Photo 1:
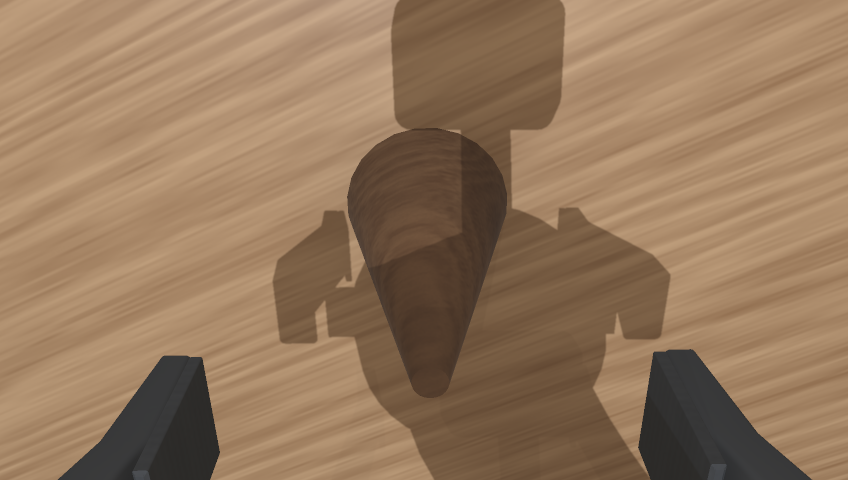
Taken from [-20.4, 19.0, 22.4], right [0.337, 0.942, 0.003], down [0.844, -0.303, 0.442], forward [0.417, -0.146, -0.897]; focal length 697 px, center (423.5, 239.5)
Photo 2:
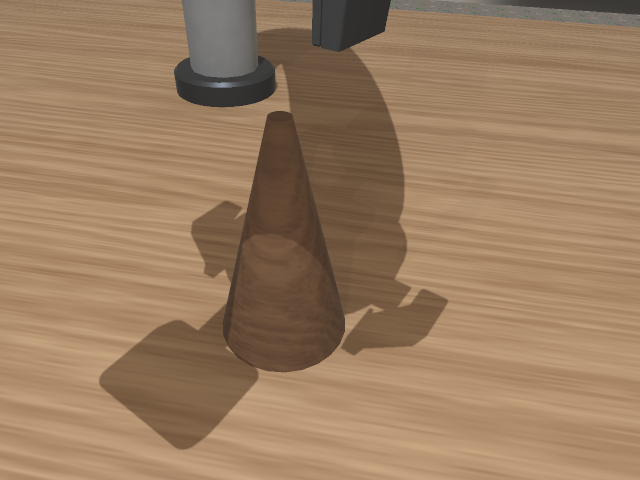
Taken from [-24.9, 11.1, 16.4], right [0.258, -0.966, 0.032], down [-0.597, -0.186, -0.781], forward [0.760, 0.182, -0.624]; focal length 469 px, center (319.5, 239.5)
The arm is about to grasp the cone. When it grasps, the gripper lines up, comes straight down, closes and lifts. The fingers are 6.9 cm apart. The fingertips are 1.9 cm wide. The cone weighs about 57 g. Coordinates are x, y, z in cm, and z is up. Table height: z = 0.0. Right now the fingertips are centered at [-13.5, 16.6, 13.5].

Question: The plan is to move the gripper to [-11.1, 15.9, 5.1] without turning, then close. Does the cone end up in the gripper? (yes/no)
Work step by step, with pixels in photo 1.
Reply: Open fingertips: [308, 281] and [551, 278]
Their height above the table: 5.1 cm
Way in: clear.
The fingers overlap it by 4.8 cm from their tips.
Width at the pads: 3.0 cm
Once gripped, the pads press on it about 15° from head-on.
Weight: about 57 g
Center of mass: [427, 242], 0.1 cm horizontally from the middle of where it's gripped
The pads can hold that.
Answer: yes

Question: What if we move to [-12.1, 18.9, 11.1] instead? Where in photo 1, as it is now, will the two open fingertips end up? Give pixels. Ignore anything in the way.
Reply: [381, 345] and [735, 341]

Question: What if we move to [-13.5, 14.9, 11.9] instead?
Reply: [151, 372] and [526, 368]

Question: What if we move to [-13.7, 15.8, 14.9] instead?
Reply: [124, 473] and [608, 467]

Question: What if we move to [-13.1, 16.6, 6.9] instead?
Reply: [292, 241] and [570, 237]
